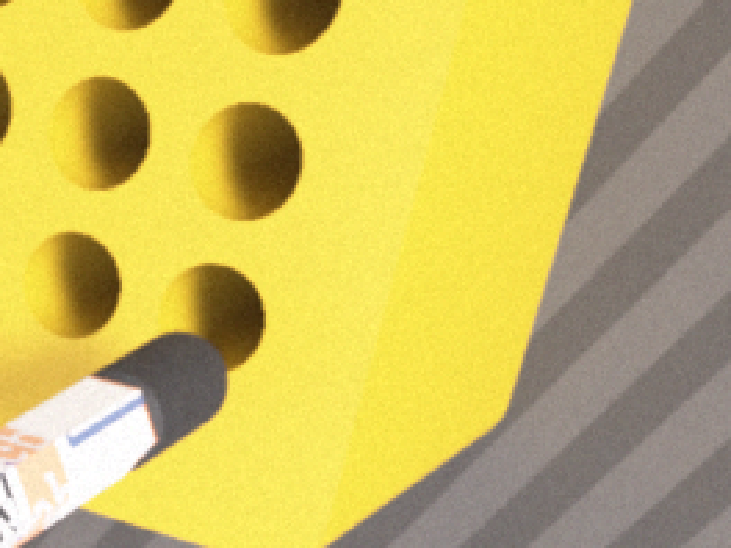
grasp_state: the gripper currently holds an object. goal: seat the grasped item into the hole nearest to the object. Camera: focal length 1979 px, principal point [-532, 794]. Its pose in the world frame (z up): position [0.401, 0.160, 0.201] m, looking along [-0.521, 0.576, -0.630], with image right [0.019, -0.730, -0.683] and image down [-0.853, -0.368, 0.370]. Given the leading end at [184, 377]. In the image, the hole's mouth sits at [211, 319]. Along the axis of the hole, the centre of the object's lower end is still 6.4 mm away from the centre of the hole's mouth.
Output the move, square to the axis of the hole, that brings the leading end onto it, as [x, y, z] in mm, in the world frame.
[3.0, 1.5, 0.0]

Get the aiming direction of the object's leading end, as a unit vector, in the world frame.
[0.04, 0.02, -1.00]

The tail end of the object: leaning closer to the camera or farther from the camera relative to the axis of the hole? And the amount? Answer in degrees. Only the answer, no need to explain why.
farther, 1°

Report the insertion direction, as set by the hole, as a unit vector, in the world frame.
[0.00, 0.00, -1.00]

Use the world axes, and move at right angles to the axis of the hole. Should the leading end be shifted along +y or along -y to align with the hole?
+y

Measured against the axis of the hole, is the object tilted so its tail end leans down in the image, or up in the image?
down

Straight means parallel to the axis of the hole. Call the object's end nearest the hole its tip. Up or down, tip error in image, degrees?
Up 2°

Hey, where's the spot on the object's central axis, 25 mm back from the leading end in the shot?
[30, 473]

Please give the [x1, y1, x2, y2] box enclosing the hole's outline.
[158, 263, 265, 374]

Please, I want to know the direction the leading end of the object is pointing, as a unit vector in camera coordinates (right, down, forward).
[0.67, -0.41, 0.62]

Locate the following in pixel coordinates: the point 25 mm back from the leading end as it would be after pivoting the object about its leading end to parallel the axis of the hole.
[28, 459]

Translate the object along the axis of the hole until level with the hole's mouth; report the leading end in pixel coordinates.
[220, 359]
